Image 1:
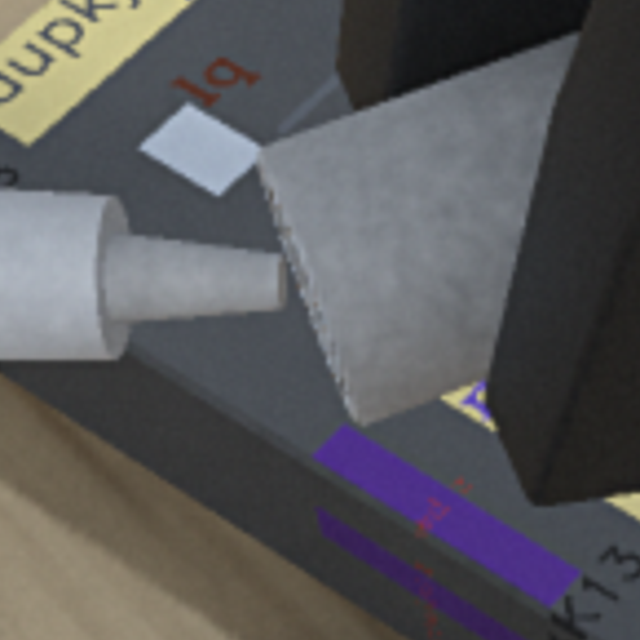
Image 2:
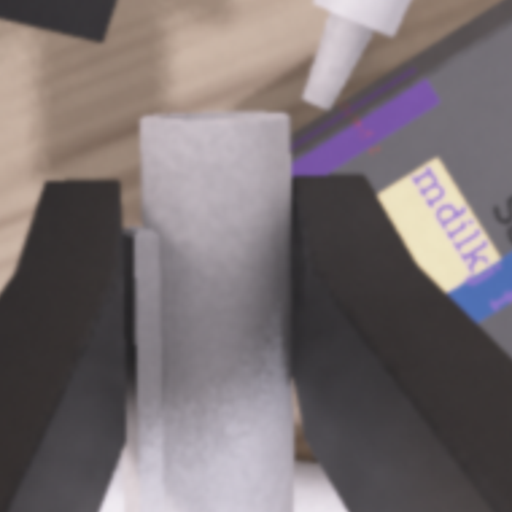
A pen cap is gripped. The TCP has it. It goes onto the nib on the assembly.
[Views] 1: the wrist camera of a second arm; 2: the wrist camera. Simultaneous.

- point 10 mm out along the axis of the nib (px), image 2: x=277, y=191
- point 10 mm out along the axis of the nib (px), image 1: x=460, y=286
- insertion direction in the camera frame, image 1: [-1.00, -0.03, 0.05]
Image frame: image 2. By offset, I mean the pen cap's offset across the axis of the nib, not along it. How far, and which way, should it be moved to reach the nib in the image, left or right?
9 mm right
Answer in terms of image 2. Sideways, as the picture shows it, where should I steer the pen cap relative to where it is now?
Further right
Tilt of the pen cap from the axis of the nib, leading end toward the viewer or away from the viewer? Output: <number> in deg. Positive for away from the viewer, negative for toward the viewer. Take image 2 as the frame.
+2
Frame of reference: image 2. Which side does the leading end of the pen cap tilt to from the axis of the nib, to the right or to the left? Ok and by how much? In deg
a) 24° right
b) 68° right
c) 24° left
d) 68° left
c
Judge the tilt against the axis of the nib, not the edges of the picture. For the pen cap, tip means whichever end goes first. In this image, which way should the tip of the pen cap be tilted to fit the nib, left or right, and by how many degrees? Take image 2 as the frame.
Right, 24 degrees
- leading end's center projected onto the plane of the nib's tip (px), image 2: x=231, y=78
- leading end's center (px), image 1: x=306, y=290
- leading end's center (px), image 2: x=214, y=115
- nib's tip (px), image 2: x=315, y=103
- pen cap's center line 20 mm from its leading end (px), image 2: x=218, y=319
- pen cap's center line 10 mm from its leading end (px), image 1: x=491, y=222
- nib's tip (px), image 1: x=282, y=281
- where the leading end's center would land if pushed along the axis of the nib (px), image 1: x=228, y=288
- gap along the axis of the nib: 4 mm
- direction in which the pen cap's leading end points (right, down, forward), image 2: [-0.02, -1.00, -0.10]
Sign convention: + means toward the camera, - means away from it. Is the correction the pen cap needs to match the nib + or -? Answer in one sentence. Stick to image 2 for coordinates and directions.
The correction is -.
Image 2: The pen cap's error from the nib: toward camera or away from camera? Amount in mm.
Toward camera, 13 mm.
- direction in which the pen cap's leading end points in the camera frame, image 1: [-0.93, 0.36, -0.08]
